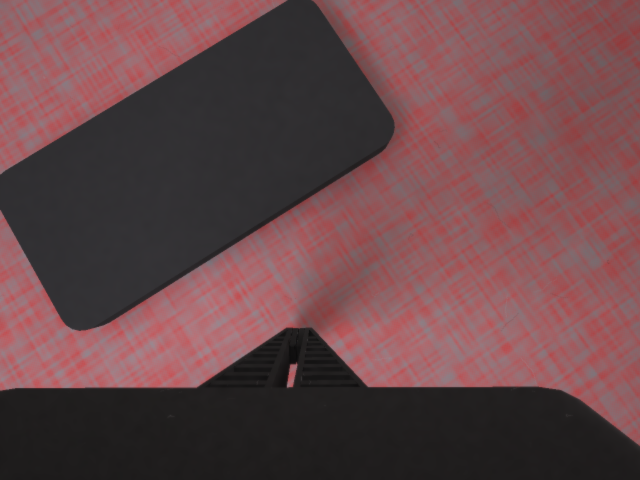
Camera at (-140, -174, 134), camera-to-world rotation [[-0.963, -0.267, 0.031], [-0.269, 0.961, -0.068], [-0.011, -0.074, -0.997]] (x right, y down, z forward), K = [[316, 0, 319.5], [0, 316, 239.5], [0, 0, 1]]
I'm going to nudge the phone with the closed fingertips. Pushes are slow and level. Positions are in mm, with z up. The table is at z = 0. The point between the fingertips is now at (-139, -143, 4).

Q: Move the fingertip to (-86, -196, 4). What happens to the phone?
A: It slides along with almost no turn.

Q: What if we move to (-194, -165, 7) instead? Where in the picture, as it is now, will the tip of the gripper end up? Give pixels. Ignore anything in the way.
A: (449, 321)

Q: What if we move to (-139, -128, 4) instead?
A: (289, 371)
